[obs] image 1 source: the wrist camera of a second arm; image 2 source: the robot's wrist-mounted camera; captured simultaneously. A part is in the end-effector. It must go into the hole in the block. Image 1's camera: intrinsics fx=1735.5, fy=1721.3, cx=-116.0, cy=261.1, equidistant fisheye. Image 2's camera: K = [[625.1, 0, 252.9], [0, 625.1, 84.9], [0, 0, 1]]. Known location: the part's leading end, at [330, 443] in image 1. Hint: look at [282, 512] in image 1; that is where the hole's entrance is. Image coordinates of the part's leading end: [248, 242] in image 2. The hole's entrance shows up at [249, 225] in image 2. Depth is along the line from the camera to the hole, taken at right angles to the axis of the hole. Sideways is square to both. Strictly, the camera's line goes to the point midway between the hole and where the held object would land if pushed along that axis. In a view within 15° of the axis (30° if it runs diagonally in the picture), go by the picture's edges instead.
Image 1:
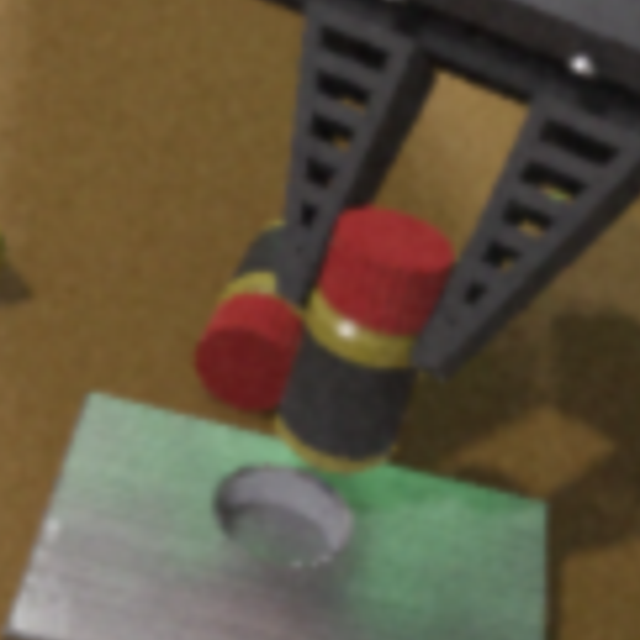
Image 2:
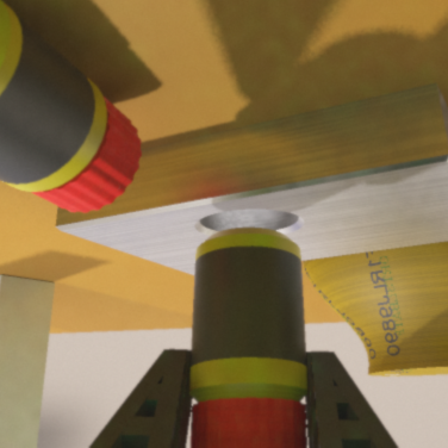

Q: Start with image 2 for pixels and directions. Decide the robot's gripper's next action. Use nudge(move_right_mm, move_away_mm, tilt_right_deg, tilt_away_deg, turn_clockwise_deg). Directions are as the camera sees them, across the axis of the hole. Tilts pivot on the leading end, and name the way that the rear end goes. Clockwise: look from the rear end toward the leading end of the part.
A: nudge(0.3, 13.1, 2, 6, 0)
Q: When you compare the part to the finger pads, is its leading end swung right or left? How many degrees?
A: Left, 1°
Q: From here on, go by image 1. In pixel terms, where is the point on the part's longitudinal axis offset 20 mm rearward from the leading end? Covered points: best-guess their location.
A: [362, 347]
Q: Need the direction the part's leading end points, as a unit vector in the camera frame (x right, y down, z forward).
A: [-0.12, 0.85, 0.52]
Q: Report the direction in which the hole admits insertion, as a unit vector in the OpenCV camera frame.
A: [-0.07, 0.79, 0.60]
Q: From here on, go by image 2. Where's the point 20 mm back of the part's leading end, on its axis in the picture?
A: [248, 350]
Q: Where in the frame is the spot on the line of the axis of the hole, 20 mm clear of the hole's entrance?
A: [252, 320]
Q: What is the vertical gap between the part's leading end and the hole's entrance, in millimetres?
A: 7.1 mm
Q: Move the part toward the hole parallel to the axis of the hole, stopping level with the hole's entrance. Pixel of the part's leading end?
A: [247, 207]
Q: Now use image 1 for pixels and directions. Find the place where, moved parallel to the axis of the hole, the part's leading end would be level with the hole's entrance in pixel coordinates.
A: [320, 473]
